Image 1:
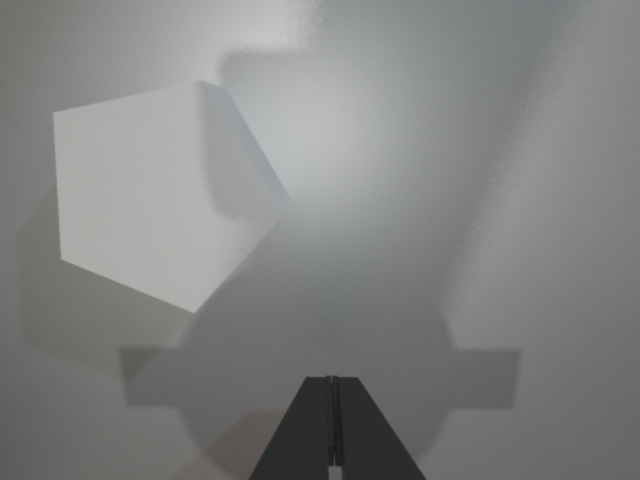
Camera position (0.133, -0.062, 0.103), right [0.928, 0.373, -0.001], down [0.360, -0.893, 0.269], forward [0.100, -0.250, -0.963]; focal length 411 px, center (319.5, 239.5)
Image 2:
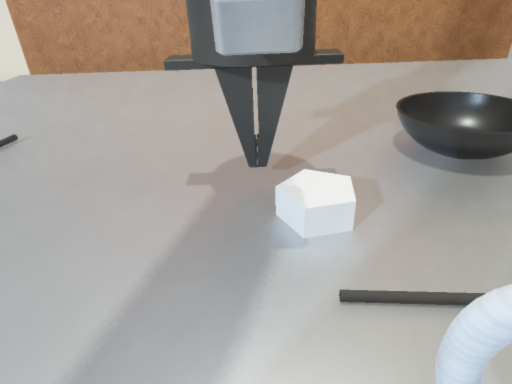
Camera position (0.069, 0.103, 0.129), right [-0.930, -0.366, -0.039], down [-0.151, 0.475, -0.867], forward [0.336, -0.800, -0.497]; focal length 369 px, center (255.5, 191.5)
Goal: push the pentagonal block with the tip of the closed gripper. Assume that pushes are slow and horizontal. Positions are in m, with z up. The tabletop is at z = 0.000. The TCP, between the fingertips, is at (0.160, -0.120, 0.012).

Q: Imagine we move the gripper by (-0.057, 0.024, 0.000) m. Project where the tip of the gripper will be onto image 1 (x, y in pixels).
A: (137, 215)

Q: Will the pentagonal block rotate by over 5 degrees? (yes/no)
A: yes

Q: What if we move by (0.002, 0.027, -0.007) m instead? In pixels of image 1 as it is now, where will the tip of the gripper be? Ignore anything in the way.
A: (379, 286)

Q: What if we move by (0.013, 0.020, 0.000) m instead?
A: (413, 334)
